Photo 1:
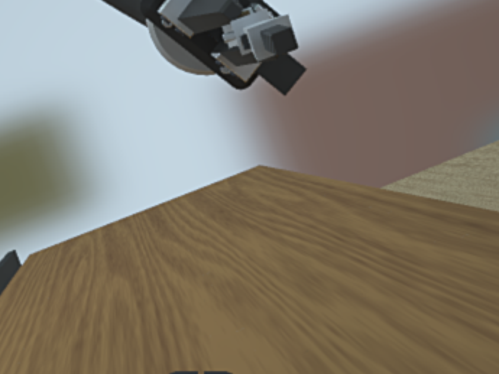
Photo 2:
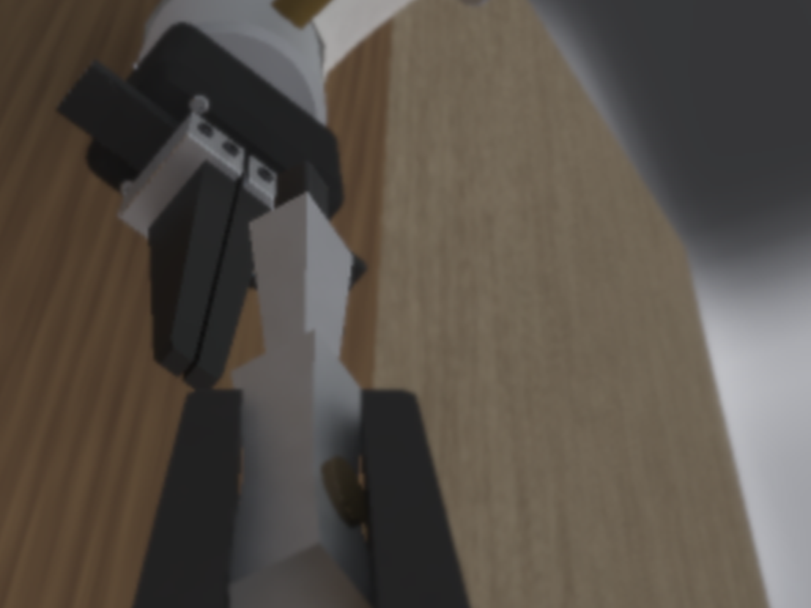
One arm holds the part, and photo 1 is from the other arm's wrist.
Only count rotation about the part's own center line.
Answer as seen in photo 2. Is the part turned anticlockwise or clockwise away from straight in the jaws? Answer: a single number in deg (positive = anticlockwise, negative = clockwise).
32

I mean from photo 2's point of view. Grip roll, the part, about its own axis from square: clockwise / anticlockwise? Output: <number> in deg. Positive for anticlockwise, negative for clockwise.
32

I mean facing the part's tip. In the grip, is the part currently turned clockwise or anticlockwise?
Clockwise

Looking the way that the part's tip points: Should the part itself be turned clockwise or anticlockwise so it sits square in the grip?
Clockwise
